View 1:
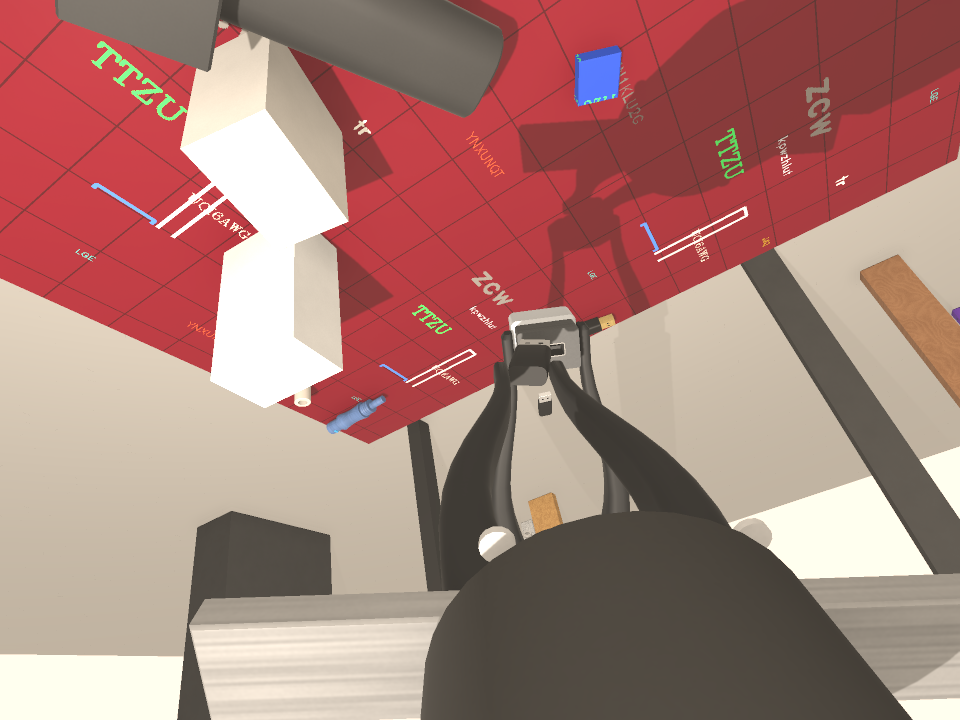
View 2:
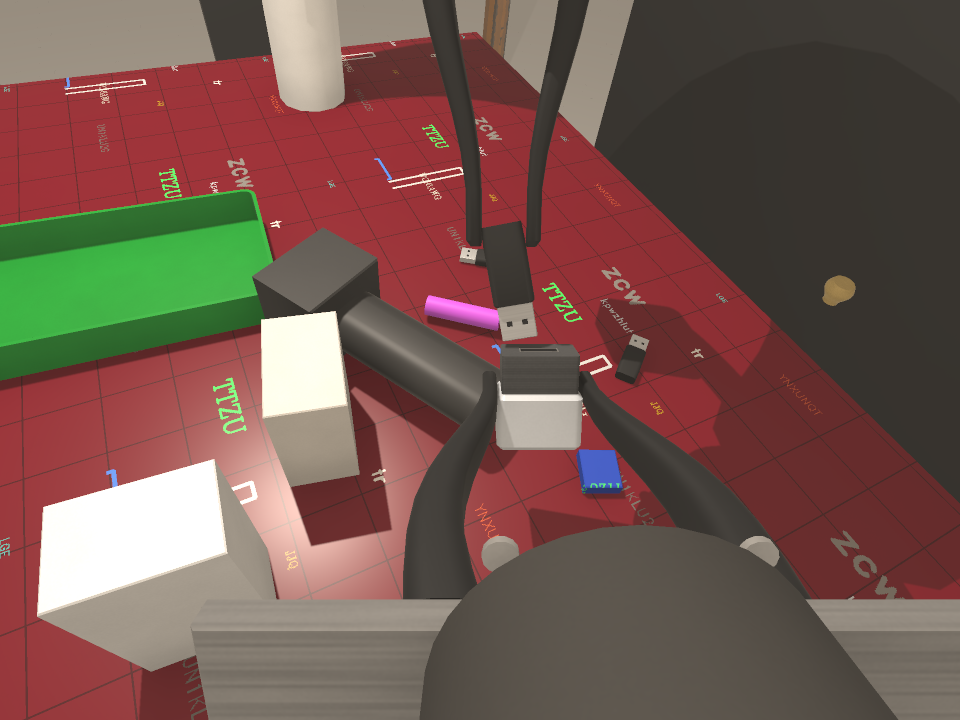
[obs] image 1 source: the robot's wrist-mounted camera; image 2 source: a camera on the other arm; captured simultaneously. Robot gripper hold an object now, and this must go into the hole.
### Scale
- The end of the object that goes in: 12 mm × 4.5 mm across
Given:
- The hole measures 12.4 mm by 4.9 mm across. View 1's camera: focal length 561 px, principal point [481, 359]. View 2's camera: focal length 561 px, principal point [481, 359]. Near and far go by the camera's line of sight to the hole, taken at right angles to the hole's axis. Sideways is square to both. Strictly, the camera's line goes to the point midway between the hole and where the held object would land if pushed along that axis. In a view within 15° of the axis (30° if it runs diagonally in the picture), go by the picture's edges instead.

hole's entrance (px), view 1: [549, 350]
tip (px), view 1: [535, 344]
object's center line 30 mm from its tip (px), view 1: [529, 367]
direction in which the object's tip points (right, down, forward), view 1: [0.16, -0.30, 0.94]
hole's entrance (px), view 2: [538, 350]
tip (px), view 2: [520, 337]
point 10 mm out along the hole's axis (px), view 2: [539, 321]
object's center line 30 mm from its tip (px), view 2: [505, 251]
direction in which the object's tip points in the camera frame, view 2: [0.18, 0.96, 0.22]
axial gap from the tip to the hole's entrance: 3.3 mm
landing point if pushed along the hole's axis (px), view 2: [520, 347]
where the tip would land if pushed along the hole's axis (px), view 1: [534, 342]
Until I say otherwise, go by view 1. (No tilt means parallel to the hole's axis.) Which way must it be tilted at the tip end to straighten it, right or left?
left
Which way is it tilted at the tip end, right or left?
right
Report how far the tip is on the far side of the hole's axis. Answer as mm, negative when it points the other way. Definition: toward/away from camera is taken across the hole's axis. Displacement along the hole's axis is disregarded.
-6.0
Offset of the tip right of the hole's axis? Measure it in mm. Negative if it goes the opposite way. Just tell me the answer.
-4.4
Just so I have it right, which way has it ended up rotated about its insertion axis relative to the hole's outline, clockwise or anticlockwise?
Clockwise
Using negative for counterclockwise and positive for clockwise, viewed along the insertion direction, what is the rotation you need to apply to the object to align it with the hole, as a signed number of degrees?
-6°
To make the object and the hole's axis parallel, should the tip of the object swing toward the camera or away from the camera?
toward
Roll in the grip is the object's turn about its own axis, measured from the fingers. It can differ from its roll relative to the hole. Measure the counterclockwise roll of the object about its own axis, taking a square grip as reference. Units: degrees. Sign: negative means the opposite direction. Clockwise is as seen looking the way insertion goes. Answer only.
0
